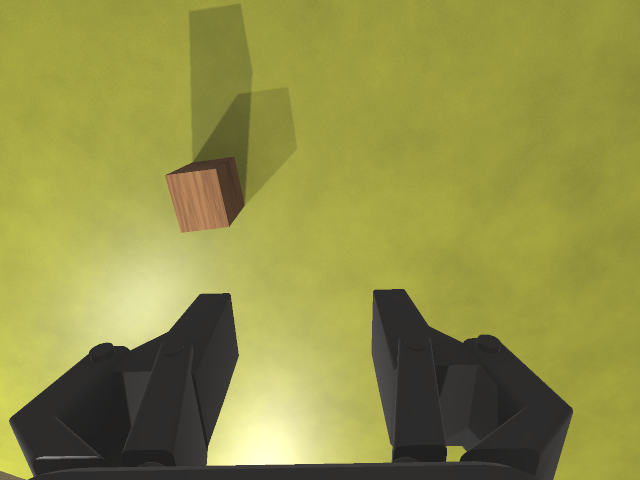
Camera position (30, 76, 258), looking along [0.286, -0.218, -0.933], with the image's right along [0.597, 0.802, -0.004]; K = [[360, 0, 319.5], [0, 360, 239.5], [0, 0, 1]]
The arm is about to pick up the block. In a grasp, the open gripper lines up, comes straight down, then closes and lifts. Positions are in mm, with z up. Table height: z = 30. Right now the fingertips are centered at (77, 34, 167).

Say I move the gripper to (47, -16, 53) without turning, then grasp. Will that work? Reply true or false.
true

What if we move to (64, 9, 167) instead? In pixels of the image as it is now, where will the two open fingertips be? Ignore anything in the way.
(145, 338) and (279, 335)

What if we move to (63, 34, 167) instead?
(203, 293) and (345, 290)

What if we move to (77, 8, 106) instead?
(222, 278) and (309, 276)
